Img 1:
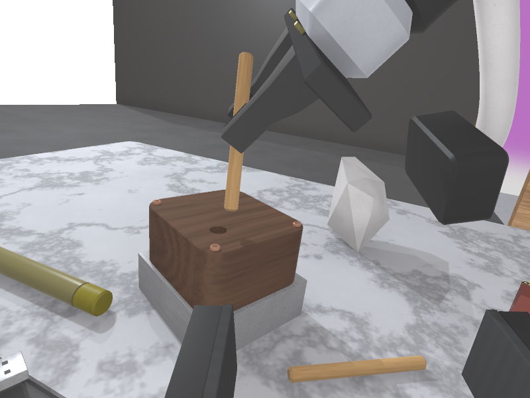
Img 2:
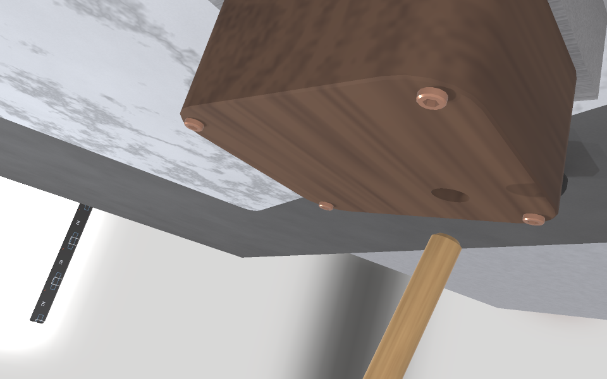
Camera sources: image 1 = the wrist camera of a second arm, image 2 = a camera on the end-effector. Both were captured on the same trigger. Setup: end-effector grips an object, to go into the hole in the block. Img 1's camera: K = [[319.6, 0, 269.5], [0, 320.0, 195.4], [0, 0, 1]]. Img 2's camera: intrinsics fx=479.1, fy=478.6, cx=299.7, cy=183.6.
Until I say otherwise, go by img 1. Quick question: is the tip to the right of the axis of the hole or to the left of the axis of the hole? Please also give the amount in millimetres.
right, 4.9 mm
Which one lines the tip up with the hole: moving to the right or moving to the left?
left
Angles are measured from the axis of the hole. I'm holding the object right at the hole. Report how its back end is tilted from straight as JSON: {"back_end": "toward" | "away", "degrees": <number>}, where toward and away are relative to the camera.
{"back_end": "away", "degrees": 13}
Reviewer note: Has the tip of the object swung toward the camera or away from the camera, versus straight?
The tip has swung 13° toward the camera.
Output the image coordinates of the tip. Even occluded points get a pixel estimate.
(230, 210)
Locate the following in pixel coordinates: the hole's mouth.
(218, 230)
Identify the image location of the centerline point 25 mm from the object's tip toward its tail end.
(236, 155)
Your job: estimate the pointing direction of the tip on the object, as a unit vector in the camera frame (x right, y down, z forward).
[-0.11, 0.99, 0.11]
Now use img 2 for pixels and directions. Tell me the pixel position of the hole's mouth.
(450, 195)
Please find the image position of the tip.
(448, 238)
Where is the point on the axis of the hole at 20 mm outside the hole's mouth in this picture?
(431, 287)
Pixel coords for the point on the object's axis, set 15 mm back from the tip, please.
(416, 307)
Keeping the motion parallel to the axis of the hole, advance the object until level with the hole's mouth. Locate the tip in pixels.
(458, 189)
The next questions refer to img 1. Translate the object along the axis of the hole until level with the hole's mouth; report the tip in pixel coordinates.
(228, 231)
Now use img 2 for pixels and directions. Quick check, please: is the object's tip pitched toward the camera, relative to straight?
No
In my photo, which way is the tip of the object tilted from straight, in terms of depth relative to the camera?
Away from the camera
